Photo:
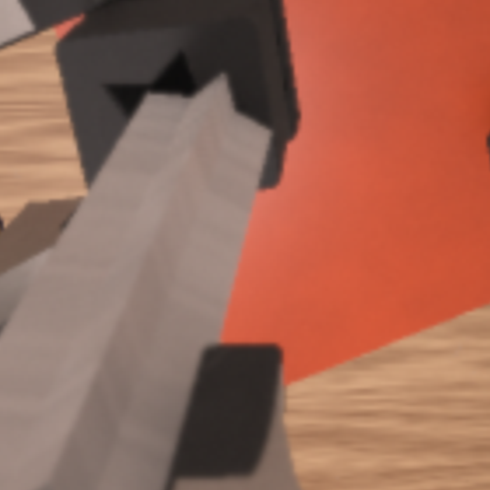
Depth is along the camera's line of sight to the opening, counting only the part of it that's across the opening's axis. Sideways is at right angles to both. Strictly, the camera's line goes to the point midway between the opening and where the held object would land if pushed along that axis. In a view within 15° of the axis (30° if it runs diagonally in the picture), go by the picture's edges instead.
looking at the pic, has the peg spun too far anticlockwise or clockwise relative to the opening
clockwise
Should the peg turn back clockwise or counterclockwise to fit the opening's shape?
counterclockwise
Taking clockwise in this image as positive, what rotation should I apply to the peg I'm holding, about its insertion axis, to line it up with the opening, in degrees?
-9°
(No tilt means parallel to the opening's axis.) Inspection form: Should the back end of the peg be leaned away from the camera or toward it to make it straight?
The back end should be leaned 3° toward the camera.
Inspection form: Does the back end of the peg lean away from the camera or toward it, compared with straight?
The back end leans 3° away from the camera.
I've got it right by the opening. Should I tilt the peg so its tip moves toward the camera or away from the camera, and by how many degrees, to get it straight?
Tip away from the camera, 3°
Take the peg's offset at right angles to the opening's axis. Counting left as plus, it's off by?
-5.3 mm
